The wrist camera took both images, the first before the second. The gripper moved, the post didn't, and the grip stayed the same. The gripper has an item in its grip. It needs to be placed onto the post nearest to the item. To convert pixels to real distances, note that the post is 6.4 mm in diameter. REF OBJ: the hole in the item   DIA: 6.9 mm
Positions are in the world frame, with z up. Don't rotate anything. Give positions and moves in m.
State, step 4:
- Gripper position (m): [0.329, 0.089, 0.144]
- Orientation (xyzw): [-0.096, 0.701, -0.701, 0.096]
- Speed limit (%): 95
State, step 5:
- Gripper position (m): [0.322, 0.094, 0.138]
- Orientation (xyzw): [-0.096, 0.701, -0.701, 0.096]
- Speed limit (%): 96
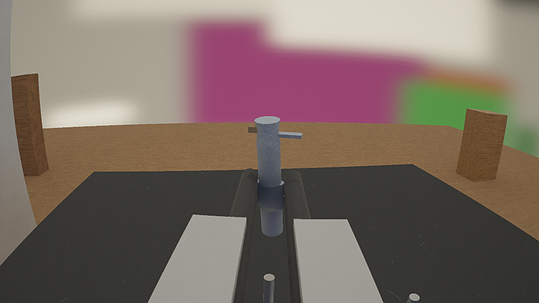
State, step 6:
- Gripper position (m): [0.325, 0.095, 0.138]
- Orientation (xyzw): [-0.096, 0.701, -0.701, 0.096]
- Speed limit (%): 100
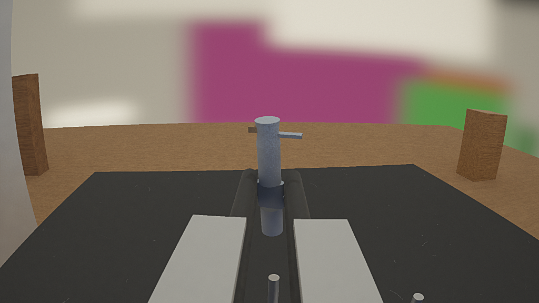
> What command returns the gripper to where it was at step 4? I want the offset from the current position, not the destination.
[0.004, -0.006, 0.006]
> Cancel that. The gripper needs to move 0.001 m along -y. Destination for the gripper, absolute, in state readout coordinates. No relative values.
[0.325, 0.094, 0.138]
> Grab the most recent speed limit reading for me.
100%
